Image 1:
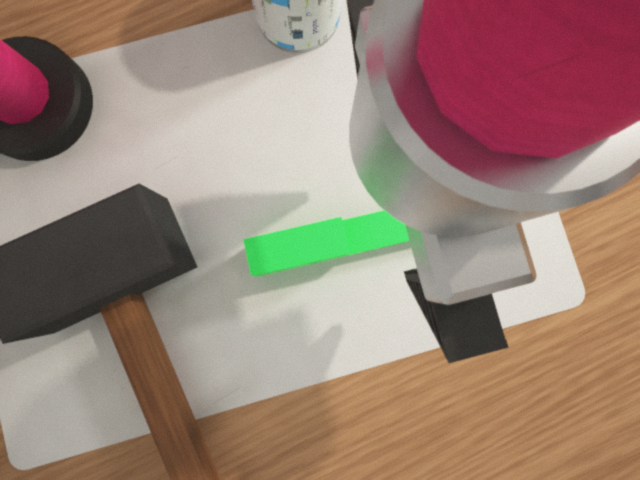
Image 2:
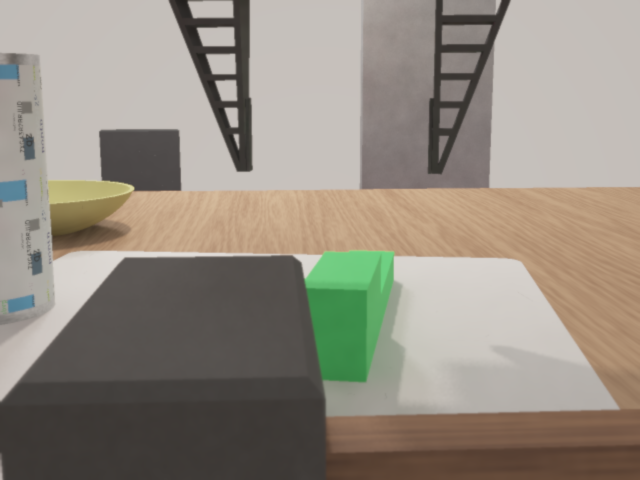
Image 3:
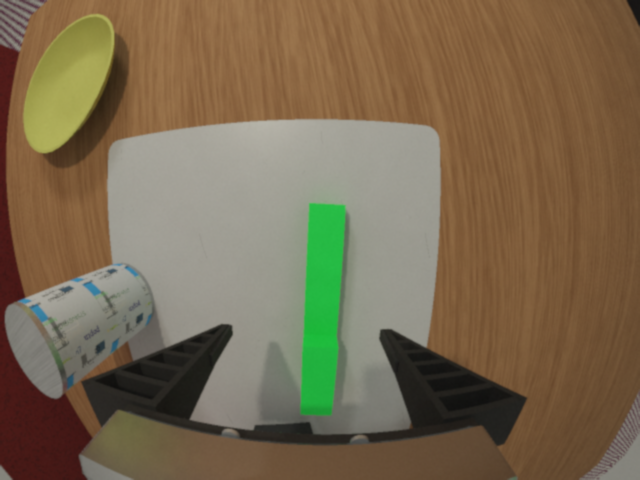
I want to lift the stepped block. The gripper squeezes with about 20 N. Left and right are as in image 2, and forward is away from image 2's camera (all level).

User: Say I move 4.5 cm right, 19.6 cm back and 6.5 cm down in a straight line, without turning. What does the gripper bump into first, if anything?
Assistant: The mallet
